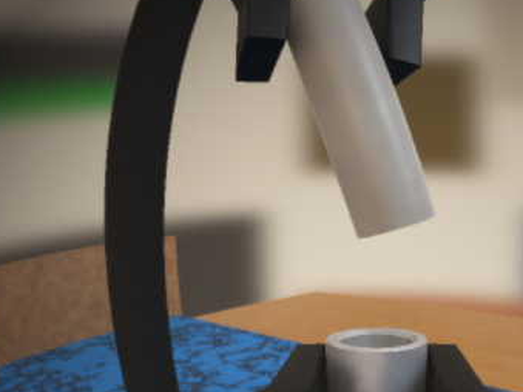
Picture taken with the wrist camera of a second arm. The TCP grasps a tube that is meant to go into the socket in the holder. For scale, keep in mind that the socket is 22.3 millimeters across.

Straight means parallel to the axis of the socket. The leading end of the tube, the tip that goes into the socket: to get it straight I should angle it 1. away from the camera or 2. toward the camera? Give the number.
2
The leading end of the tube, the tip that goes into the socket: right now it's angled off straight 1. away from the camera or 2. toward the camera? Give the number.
1
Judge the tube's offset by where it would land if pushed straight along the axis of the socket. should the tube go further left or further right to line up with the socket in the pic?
further left
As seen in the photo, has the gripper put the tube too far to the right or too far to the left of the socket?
It has put it too far to the right.
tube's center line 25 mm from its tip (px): (366, 136)
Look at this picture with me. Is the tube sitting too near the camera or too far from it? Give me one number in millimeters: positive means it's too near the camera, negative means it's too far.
+10 mm
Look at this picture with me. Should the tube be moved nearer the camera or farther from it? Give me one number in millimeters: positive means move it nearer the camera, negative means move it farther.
-10 mm
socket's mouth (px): (376, 337)
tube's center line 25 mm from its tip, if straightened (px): (396, 136)
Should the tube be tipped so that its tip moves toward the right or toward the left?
Its tip should move toward the left.
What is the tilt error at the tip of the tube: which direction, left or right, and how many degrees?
Right, 18°
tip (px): (396, 225)
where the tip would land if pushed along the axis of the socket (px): (395, 345)
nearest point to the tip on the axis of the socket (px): (376, 228)
